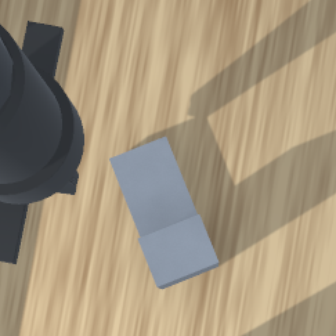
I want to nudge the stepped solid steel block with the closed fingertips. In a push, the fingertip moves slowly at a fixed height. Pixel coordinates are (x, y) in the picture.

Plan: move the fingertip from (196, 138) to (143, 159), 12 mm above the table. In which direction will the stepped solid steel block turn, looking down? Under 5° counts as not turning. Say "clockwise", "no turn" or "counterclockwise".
counterclockwise
